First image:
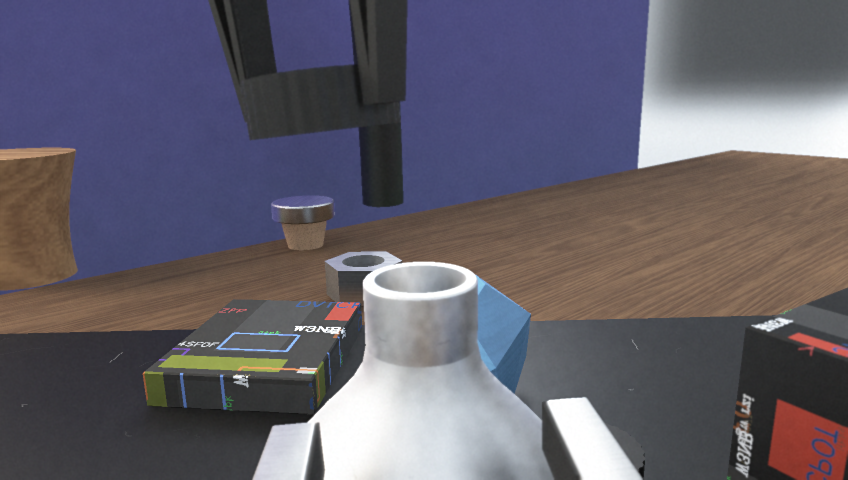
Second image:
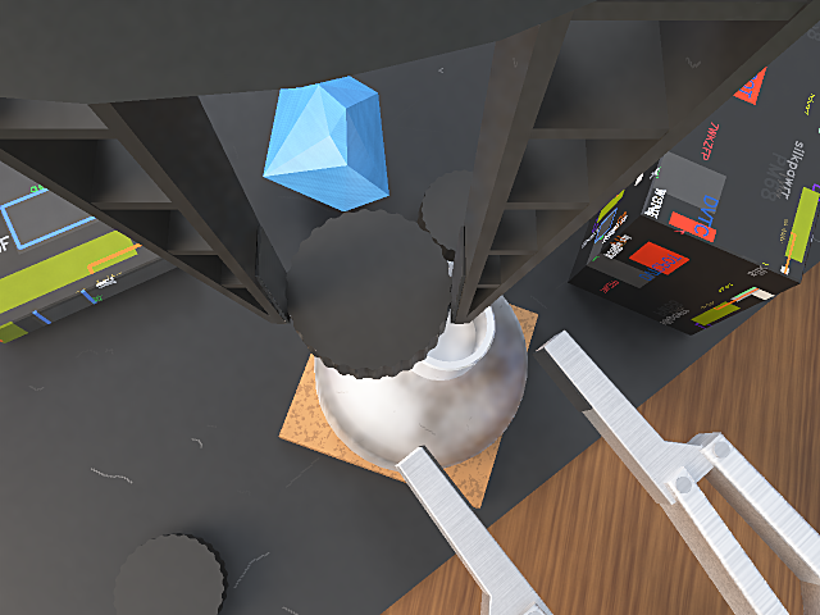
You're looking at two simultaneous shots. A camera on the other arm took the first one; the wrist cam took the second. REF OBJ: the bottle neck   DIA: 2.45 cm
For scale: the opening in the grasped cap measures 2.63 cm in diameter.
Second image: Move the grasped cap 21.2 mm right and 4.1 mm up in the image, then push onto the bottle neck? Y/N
No. Tilt the grasped cap's rear end 7 degrees right, pivoting on its lower end. Then make that move, and push it straight on.
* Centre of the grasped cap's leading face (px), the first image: (326, 131)
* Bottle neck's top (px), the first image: (420, 278)
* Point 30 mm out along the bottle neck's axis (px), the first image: (417, 136)
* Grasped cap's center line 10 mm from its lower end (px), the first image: (319, 83)
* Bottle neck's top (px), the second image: (448, 322)
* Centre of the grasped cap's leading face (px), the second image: (371, 303)
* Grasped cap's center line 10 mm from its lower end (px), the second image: (369, 289)
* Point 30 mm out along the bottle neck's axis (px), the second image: (471, 288)
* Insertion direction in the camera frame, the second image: [-0.12, 0.26, 0.96]
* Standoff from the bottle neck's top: 30.7 mm
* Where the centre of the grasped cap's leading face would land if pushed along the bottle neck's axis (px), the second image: (363, 336)
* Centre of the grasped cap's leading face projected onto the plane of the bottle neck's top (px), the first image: (334, 267)

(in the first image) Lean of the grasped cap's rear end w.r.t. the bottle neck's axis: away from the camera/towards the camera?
Away
